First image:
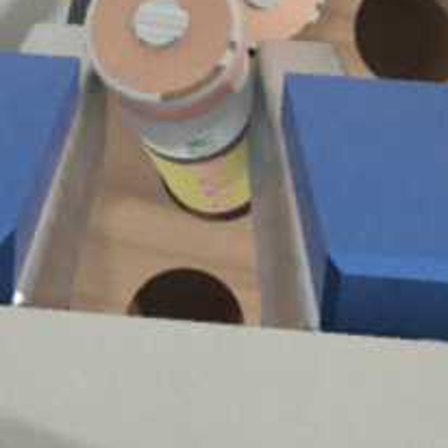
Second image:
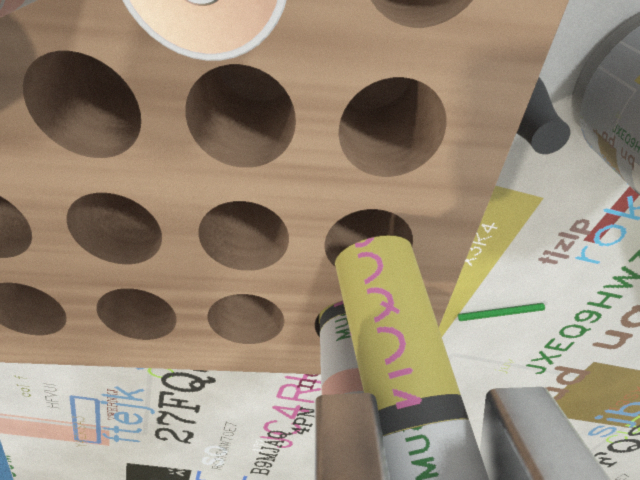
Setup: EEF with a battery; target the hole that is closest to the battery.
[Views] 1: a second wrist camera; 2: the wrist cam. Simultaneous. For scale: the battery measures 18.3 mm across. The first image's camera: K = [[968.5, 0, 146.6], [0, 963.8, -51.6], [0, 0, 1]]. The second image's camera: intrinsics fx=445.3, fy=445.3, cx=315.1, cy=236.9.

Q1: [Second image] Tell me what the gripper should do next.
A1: Swing the battery's rear end 5 deg left and 21 deg towards the camera, pivoting on its leading end. Then push it straight in.
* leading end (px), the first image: [214, 160]
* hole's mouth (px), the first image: [217, 161]
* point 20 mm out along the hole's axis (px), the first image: [222, 176]
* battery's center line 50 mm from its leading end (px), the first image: [177, 66]
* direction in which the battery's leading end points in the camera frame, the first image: [0.16, 0.44, 0.89]
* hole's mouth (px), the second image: [368, 244]
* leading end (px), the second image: [372, 255]
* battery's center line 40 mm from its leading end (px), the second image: [423, 437]
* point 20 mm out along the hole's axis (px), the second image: [378, 307]
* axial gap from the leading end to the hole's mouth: 3.2 mm
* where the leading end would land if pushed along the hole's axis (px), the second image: [371, 246]
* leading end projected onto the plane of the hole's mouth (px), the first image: [214, 157]
